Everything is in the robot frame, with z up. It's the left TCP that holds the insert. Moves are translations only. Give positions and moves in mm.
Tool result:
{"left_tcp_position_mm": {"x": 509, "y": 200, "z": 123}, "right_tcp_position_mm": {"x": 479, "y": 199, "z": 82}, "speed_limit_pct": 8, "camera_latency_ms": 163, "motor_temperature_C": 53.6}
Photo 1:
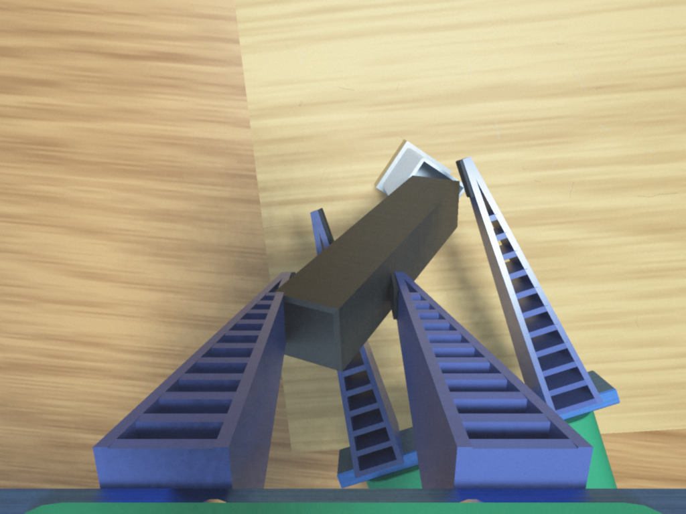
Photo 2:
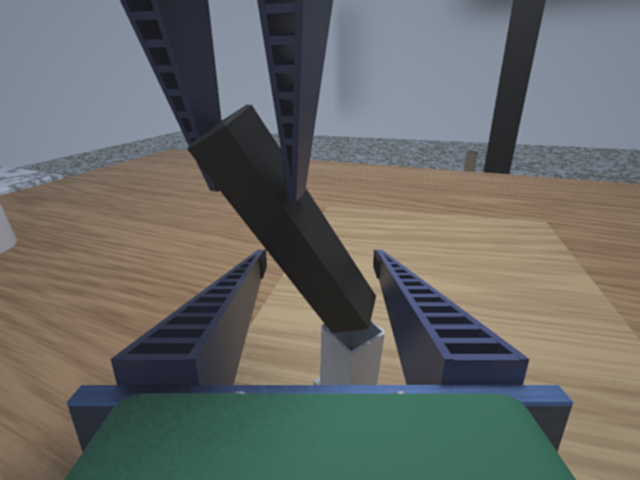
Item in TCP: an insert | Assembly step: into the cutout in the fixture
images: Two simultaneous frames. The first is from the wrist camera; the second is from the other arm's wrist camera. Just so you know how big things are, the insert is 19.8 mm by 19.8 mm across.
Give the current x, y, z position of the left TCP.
{"x": 509, "y": 200, "z": 123}
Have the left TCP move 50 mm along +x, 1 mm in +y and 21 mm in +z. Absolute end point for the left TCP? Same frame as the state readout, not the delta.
{"x": 559, "y": 201, "z": 144}
